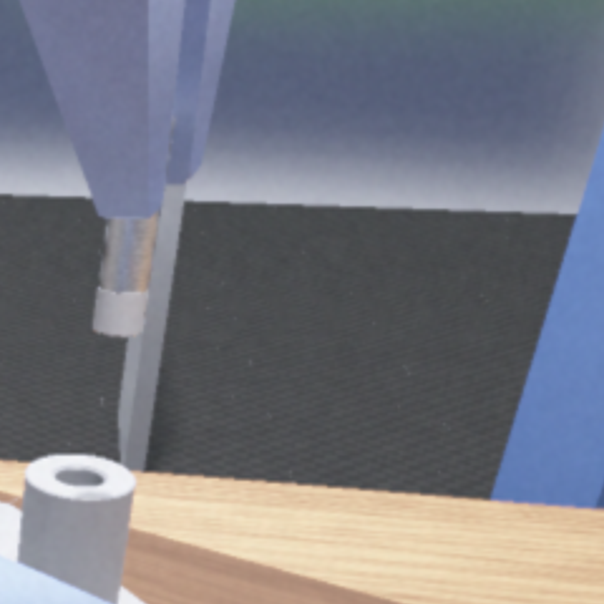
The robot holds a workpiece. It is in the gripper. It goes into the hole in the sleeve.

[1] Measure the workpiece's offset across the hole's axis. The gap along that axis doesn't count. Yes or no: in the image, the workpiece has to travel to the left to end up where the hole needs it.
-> Yes

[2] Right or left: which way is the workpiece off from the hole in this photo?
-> It's off to the right.

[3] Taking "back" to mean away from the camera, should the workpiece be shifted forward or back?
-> forward

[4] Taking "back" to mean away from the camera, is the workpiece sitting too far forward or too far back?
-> too far back
